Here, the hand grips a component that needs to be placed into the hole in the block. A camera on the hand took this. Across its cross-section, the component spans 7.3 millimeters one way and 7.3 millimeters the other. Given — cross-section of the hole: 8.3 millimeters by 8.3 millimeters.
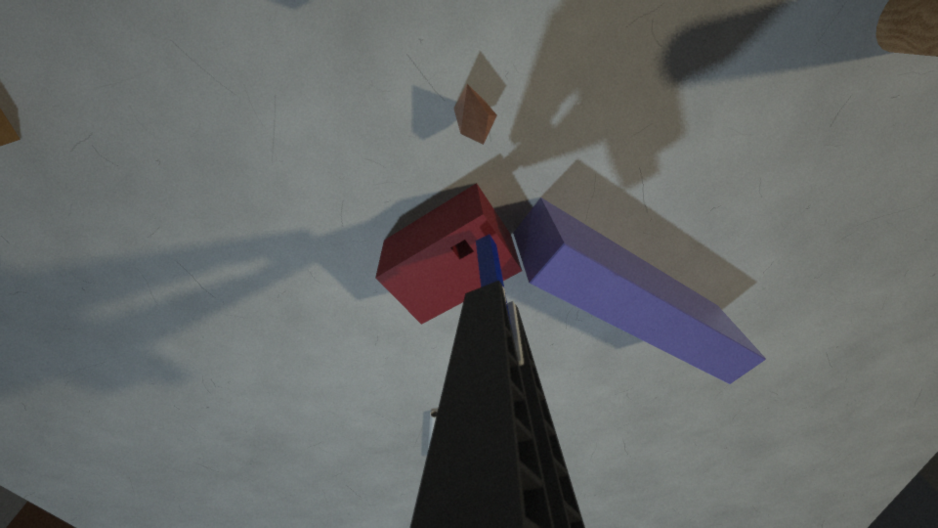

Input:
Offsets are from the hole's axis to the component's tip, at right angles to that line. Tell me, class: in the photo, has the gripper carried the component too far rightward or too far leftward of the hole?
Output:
It has carried it too far rightward.
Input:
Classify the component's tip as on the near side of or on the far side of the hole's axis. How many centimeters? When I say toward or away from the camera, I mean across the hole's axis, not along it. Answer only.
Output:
0.64 cm to the near side
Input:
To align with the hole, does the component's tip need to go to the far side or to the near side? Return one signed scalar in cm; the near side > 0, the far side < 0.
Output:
-0.64
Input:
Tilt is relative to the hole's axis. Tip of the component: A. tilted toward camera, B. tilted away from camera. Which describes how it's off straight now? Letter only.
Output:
A
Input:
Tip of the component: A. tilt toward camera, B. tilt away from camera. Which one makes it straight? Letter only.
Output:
B
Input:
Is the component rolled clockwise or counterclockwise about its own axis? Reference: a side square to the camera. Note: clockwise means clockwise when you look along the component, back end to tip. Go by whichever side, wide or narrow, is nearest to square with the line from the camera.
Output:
counterclockwise
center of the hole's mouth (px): x=462, y=249
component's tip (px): x=486, y=242
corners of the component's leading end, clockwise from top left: x=475, y=240, x=489, y=233, x=496, y=244, x=482, y=251
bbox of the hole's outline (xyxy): [450, 239, 474, 259]
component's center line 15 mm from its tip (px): x=489, y=263
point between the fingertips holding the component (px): x=492, y=300
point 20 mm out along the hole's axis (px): x=464, y=273
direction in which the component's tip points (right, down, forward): [-0.06, -0.64, 0.76]
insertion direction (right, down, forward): [-0.06, -0.56, 0.82]
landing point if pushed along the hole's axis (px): x=484, y=235
